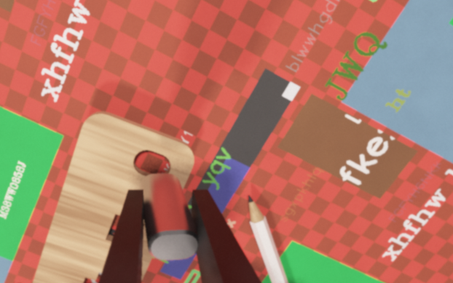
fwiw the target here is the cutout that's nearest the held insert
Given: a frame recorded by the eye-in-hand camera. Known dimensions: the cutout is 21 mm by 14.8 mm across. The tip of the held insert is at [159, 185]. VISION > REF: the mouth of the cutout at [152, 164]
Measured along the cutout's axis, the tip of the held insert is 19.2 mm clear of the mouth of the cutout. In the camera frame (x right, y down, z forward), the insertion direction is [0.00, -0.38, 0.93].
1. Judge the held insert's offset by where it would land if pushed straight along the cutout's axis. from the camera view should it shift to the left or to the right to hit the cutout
to the left
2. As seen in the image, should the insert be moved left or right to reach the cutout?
Left
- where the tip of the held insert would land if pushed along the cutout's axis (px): [159, 172]
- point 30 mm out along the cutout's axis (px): [152, 184]
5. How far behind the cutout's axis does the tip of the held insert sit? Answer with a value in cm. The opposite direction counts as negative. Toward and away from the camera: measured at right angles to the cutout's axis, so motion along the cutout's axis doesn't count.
0.46
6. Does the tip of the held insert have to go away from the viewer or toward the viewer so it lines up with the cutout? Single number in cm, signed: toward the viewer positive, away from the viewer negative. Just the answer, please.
0.46
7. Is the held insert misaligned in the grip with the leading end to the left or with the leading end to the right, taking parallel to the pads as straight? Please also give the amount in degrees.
5.4° left
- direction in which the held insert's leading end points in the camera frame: [-0.09, -0.49, 0.87]
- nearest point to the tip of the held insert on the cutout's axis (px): [152, 176]
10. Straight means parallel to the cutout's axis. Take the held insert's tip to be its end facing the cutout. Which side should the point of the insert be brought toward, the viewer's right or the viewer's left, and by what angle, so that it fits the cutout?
The viewer's right, 5.2°
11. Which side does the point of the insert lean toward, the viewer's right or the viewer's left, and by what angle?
The viewer's left, 5.2°
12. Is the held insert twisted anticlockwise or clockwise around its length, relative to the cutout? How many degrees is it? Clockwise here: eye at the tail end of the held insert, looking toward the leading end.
21.1° anticlockwise
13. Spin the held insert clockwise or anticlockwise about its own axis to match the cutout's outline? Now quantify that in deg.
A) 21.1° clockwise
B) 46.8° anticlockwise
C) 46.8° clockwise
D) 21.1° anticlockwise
A
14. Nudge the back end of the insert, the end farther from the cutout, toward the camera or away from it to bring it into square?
Toward the camera
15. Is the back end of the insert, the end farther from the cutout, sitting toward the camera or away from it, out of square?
Away from it
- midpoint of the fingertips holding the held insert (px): [167, 206]
